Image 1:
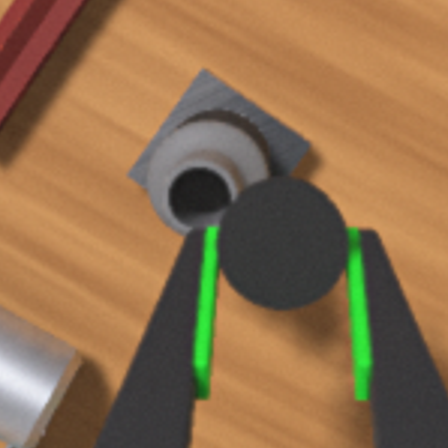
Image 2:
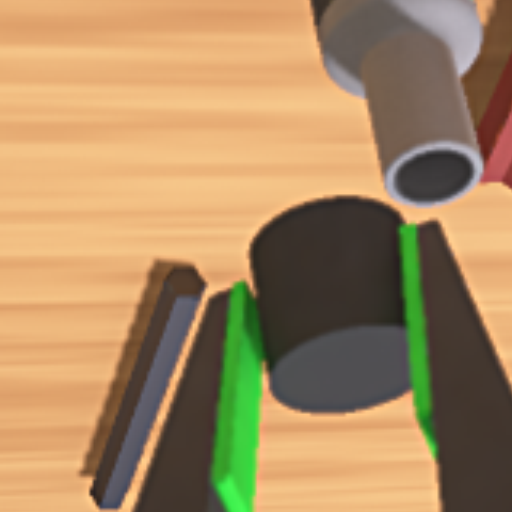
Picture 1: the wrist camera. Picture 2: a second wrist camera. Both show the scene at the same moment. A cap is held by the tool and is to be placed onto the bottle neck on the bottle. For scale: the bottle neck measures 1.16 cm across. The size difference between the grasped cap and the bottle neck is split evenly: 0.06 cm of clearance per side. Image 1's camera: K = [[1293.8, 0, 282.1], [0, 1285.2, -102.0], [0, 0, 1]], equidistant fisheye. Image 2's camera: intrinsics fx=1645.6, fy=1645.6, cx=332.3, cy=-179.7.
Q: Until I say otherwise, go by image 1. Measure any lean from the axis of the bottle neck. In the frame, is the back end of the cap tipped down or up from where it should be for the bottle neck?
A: up
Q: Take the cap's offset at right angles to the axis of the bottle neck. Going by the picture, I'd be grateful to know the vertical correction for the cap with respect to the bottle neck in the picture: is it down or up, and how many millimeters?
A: Up, 5 mm
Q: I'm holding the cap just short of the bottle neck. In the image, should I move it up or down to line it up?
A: up
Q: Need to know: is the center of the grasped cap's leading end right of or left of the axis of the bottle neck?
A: Right
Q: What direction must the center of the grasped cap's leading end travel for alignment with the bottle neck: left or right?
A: Left
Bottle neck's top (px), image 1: (199, 198)
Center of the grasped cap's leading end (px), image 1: (282, 236)
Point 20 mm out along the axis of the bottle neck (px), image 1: (189, 217)
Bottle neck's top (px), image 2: (433, 176)
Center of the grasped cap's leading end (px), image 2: (327, 240)
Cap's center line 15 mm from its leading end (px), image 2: (352, 365)
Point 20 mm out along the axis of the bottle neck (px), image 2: (470, 327)
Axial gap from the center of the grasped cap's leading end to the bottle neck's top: 7 mm
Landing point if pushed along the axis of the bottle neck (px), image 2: (318, 188)
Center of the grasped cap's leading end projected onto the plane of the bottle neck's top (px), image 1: (282, 228)
